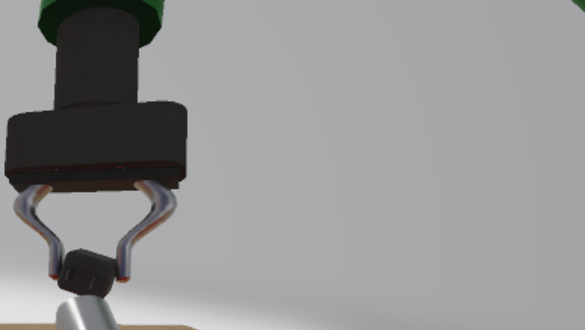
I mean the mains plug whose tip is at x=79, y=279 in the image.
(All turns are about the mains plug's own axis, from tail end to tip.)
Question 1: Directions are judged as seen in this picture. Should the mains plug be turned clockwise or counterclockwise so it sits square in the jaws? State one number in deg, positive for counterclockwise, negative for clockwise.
17.4
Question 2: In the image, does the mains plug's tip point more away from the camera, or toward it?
toward
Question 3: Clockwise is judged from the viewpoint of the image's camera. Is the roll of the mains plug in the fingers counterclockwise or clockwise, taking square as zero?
clockwise
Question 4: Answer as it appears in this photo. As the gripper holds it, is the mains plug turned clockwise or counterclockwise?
clockwise
